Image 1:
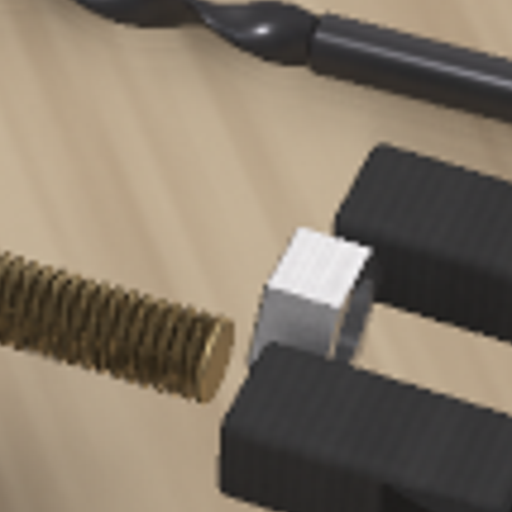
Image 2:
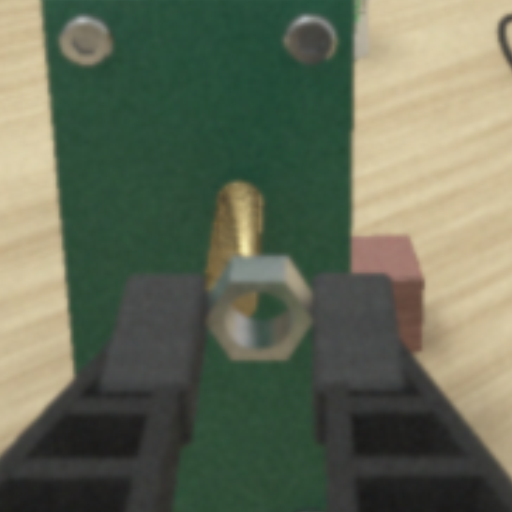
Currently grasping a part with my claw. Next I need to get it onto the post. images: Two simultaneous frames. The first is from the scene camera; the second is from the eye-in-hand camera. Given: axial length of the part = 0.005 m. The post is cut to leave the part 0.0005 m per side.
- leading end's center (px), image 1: x=275, y=307
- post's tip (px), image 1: x=219, y=361
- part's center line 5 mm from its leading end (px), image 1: x=349, y=330
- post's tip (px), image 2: x=230, y=302
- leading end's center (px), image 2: x=260, y=293
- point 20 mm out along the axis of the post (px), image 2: x=218, y=423
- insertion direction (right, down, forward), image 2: [-0.02, -0.34, 0.94]
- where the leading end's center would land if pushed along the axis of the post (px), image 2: x=261, y=281
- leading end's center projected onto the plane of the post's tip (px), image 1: x=240, y=296

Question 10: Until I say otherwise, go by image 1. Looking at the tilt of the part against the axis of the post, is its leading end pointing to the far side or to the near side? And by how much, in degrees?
0.3° to the near side

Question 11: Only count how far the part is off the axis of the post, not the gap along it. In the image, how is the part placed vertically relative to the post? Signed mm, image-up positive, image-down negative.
+4.3 mm

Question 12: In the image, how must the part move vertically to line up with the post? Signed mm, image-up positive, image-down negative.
-4.3 mm
